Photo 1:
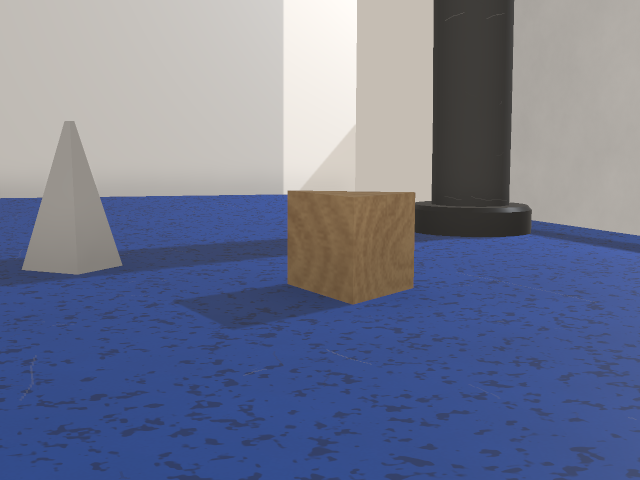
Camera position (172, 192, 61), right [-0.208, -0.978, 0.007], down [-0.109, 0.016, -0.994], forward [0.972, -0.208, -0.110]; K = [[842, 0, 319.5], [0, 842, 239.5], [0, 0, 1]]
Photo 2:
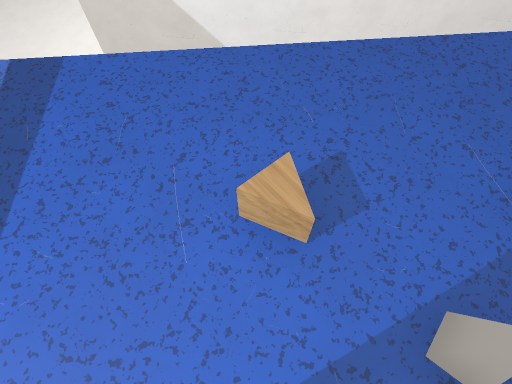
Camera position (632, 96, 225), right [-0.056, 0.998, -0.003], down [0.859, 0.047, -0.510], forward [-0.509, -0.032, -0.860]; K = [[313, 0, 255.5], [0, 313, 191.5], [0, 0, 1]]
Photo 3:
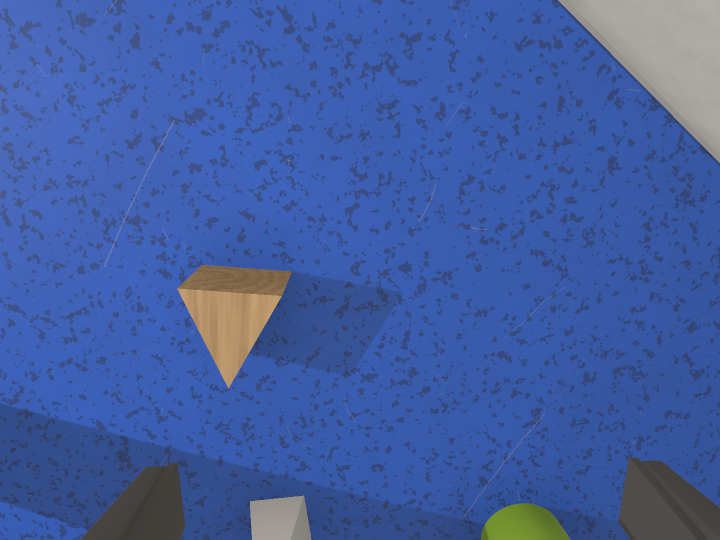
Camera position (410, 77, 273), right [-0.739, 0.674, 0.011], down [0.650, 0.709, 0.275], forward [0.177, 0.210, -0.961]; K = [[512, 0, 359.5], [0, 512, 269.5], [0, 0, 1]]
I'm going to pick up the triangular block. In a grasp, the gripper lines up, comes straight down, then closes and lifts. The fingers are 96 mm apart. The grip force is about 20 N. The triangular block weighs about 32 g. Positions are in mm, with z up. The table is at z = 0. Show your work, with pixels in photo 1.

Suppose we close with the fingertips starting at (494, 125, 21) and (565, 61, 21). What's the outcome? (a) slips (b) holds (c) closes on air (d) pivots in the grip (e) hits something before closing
Open fingertips: (315, 251) and (414, 231)
Their height above the table: 21 mm
Way in: clear.
The fingers overlap it by 22 mm from their tips.
Width at the pads: 40 mm
Once gripped, the pads press on it about 25° from head-on.
Weight: about 32 g
Center of mass: (351, 242), 2 mm horizontally from the middle of where it's gripped
The pads can hold that.
Answer: b
